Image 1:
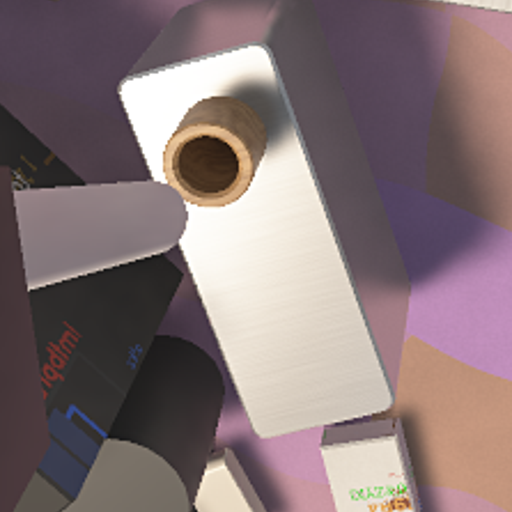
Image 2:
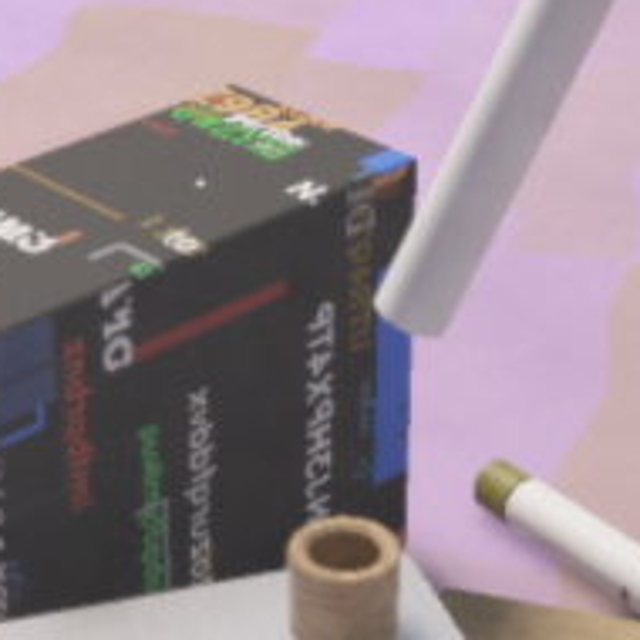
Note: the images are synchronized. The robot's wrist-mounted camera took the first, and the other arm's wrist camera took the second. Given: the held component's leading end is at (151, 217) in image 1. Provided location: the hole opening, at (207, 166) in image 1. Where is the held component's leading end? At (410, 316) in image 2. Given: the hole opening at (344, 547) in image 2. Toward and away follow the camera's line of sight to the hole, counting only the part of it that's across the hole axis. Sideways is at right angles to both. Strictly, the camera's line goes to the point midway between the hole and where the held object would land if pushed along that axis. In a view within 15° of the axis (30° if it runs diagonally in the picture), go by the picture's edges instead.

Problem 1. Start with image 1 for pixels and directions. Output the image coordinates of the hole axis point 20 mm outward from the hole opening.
(179, 218)

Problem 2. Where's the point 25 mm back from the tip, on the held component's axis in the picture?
(98, 226)

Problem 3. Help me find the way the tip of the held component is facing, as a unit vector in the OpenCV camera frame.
[0.05, 0.09, 0.99]

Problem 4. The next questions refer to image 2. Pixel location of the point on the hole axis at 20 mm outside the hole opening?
(346, 424)

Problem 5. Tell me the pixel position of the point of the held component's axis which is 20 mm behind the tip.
(473, 190)

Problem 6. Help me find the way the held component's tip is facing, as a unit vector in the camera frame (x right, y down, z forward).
[-0.39, 0.85, 0.35]

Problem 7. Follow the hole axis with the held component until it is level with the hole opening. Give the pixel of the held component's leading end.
(403, 549)

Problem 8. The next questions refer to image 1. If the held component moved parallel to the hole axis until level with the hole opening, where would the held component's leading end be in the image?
(207, 121)

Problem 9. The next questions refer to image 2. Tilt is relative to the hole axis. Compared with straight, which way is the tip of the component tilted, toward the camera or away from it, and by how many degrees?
Toward the camera, 2°

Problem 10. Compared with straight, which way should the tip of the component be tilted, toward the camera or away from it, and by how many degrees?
Away from the camera, 2°

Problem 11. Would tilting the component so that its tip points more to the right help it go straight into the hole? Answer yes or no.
yes

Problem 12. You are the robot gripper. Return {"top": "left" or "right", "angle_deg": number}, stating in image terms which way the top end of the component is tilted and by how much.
{"top": "right", "angle_deg": 23}

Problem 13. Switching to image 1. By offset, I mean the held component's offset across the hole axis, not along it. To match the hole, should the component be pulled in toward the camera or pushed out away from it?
Pushed out
